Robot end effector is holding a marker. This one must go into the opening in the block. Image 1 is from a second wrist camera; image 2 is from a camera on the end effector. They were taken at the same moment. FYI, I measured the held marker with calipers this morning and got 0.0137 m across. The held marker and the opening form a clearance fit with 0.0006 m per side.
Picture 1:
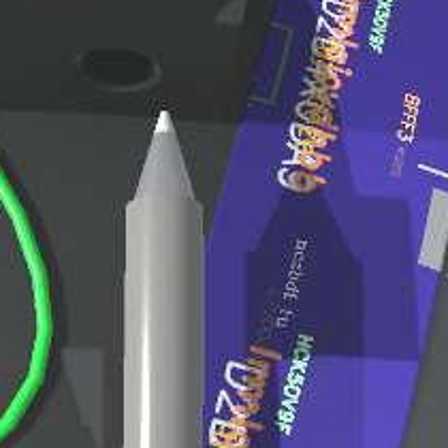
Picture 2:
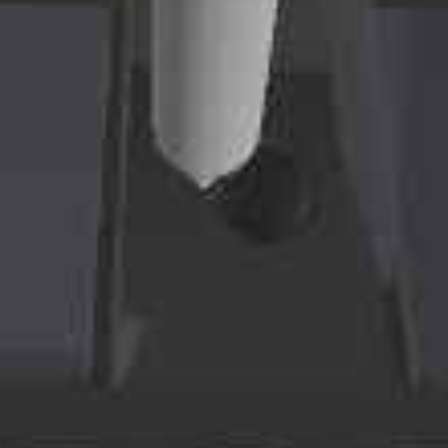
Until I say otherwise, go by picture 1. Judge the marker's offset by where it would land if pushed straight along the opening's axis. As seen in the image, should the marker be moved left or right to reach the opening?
Left

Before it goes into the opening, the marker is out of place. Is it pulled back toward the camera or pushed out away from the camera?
Pulled back

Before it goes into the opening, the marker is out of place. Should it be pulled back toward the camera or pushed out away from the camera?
Pushed out

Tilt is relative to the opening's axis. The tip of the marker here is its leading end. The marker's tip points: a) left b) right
a

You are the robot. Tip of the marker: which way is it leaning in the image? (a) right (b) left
b

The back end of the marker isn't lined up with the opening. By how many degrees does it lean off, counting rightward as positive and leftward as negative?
+4°
